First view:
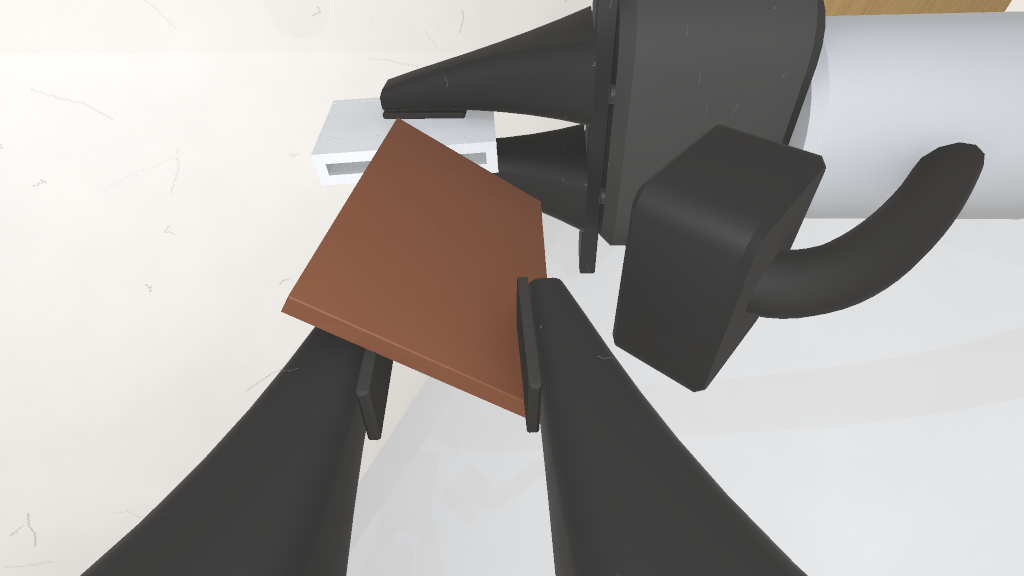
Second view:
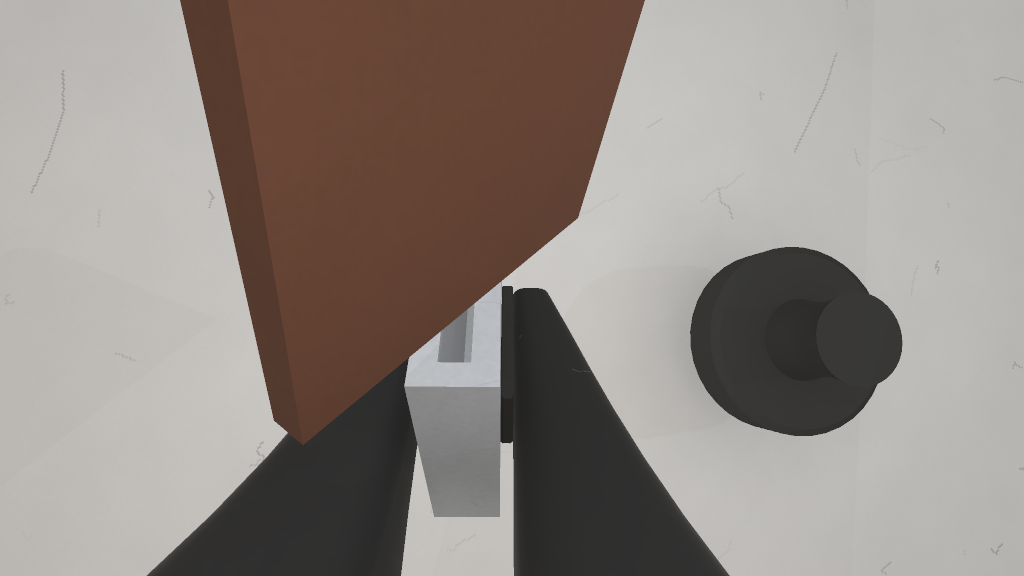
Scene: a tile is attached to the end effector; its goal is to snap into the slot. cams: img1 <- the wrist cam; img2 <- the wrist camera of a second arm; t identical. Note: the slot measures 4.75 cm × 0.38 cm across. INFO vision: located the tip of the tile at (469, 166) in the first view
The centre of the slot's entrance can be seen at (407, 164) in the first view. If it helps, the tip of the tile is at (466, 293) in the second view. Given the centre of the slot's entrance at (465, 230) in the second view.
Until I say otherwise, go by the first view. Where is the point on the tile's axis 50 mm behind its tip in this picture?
(451, 257)

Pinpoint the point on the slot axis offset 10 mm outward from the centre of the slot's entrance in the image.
(404, 182)

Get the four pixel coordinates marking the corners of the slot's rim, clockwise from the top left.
(325, 164), (485, 152), (486, 163), (329, 175)

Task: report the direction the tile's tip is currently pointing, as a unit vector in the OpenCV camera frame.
[0.01, -0.57, 0.82]

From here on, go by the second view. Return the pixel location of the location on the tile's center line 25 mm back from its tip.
(501, 68)

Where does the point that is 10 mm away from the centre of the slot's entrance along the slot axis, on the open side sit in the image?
(462, 171)

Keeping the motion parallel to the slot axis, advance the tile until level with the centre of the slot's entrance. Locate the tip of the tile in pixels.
(468, 329)

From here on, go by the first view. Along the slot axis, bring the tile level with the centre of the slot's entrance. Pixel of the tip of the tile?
(469, 155)

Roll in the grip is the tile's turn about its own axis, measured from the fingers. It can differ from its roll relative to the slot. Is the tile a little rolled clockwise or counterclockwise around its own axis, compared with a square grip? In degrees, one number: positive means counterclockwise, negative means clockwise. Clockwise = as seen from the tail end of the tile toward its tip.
-32

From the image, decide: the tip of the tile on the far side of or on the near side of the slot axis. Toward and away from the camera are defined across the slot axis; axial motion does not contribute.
near side

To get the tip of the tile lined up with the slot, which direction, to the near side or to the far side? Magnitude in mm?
far side, 5 mm

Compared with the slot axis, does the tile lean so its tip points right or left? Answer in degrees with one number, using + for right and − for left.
5

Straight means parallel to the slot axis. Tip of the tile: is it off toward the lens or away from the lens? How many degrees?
Away from the lens, 8°

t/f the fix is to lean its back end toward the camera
false

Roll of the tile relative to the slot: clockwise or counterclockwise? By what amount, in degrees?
clockwise, 35°

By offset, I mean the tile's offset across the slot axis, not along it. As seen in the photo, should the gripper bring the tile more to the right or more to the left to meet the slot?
It should bring it more to the left.

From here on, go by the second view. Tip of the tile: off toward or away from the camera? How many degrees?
Toward, 3°

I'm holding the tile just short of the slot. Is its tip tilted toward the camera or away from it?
Toward the camera.
